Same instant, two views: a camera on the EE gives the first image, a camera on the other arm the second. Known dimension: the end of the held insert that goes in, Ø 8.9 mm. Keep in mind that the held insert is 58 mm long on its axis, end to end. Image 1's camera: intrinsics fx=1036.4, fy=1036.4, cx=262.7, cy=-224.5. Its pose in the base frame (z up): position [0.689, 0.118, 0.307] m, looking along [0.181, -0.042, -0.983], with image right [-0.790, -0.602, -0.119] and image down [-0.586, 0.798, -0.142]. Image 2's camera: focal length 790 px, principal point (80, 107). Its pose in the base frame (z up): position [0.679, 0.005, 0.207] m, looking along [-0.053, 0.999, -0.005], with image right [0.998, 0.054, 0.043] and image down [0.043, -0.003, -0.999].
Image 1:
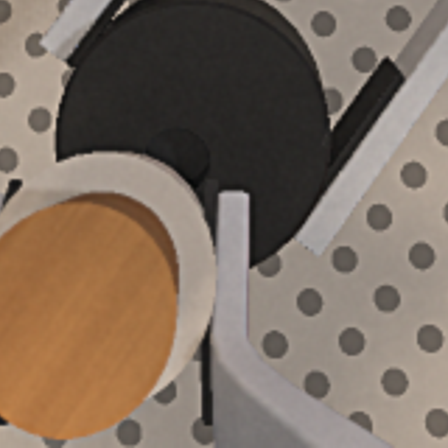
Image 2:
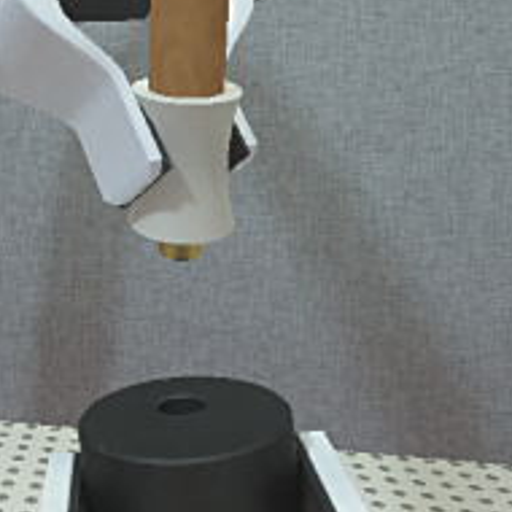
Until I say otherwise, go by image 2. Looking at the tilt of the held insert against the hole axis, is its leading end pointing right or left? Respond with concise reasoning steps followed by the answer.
Leading end at (179, 251)
50 mm back along its center line: (189, 9)
If it were straight, that would be at (153, 10)
The difference has a component of 33.4 px right
At about 5.11 px/mm, that's 33.4 / 5.11 = 6.5 mm
Its rear end leans asin(6.5 / 50) = 7° that way, so its leading end points left
Answer: left

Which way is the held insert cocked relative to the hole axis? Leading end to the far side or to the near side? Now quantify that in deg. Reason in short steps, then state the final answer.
If it were straight, the held insert would be seen about 79° from end-on
It's seen about 64° from end-on
Its rear end leans 79 - 64 = 15° to the near side, so its leading end points to the far side
Answer: 15° to the far side

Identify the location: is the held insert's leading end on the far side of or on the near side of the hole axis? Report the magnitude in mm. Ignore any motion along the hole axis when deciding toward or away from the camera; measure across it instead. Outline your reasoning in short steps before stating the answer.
Image 2: leading end at (179, 251), hole at (181, 404)
Image 1: leading end at (120, 246), hole at (176, 163)
Let g be the gap along the axis, d the offset away from image 2's camera, and s the offset to the right in image 2
s ≈ 3.0 mm
In image 2 it looks 29.3 mm out along the axis: 0.93 g + 0.36 d = 29.3
In image 1 it looks 10.7 mm out along the axis: 0.31 g + 0.86 d - 0.4 s = 10.7
Solving: g = 30.4 mm, d = 2.9 mm
Answer: 2.9 mm to the far side
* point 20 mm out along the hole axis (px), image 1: (163, 212)
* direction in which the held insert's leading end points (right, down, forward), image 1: [-0.07, 0.34, 0.94]
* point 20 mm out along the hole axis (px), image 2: (170, 306)
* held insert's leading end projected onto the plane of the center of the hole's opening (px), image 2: (195, 398)
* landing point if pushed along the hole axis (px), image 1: (148, 165)
